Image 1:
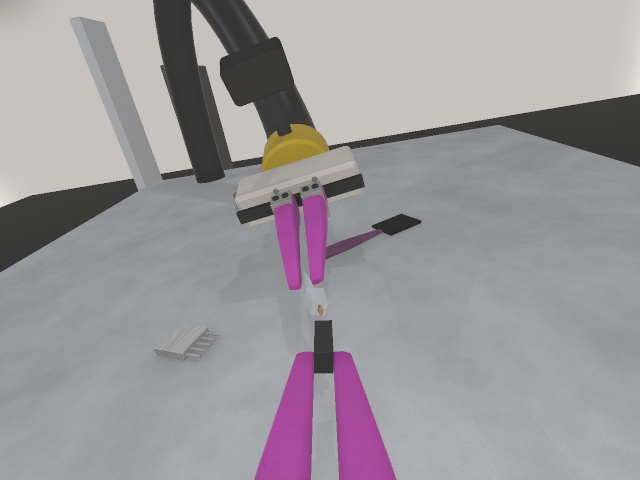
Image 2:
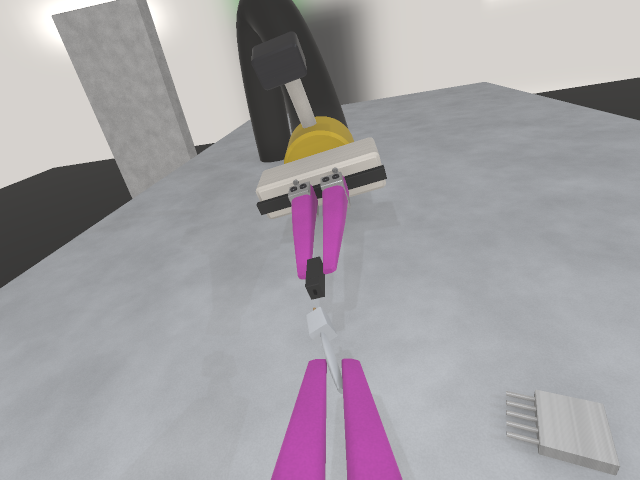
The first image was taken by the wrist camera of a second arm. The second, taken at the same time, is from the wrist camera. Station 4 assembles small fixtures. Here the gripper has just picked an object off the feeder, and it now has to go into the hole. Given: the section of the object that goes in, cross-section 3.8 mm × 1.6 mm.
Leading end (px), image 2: x=315, y=309
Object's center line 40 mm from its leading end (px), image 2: x=336, y=374
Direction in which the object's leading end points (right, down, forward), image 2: [-0.22, -0.48, 0.85]
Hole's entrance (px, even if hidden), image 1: x=323, y=329

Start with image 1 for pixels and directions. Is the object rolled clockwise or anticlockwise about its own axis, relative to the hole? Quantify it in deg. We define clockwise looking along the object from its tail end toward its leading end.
Can't tell exactly from this view: somewhere between 1° anticlockwise and 34° anticlockwise. A closer look or another angle would help.
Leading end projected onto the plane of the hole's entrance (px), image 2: x=316, y=290

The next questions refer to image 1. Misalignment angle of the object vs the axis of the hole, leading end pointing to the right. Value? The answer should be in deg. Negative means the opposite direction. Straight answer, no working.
14

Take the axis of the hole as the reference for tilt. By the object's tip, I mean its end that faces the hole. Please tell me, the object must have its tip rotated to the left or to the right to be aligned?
To the left.
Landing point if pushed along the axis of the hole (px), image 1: x=321, y=327
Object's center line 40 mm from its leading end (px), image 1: x=305, y=279

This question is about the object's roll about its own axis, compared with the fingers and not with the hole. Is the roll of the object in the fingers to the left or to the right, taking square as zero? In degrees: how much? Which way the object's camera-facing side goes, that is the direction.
Hard to tell from this view: probably between 4° right and 38° right. A closer look or another angle would help.
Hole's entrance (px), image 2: x=315, y=292
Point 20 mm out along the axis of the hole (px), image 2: x=313, y=320
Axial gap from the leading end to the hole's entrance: 13.8 mm
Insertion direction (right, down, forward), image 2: [0.02, -0.56, 0.83]
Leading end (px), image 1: x=321, y=312
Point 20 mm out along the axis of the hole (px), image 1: x=323, y=307

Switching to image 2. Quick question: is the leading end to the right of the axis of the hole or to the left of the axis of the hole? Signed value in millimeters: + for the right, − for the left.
0.5

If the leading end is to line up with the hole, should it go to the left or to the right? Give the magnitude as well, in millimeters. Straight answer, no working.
Left, 0.5 mm
